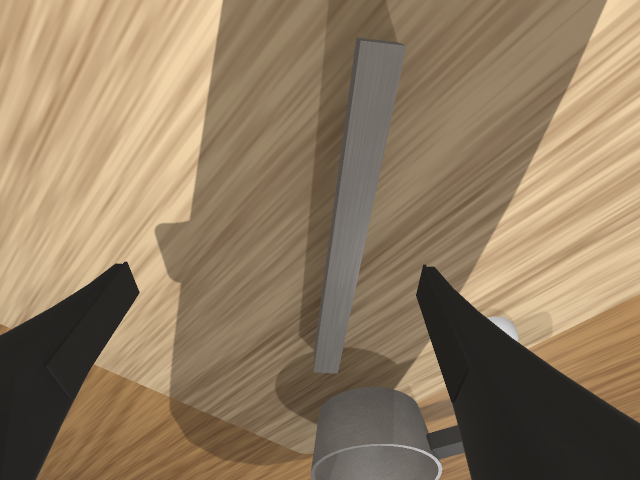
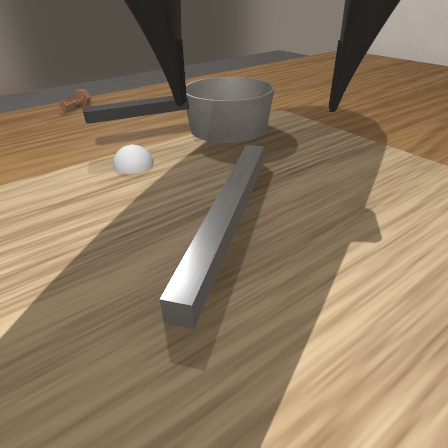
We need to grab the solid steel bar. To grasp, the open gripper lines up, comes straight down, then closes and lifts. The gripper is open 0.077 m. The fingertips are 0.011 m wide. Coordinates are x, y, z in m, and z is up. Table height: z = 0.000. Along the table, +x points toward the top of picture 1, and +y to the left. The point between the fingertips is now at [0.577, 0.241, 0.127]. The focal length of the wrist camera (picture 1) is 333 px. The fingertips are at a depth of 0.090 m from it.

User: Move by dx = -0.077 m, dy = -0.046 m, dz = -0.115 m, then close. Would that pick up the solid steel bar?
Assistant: Yes
